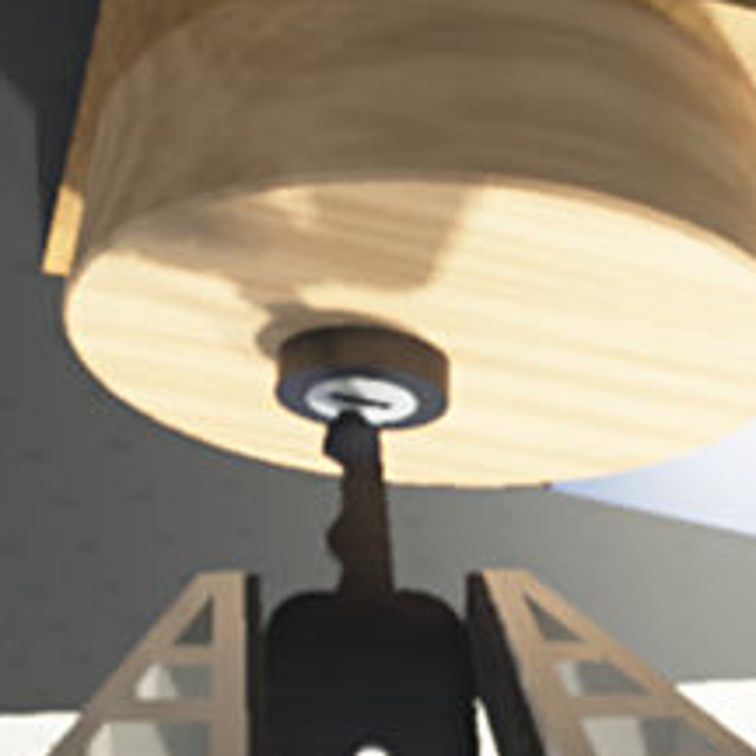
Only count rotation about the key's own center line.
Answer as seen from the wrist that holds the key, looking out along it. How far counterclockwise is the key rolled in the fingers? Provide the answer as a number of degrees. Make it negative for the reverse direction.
0
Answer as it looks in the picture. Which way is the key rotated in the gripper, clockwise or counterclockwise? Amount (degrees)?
0 degrees
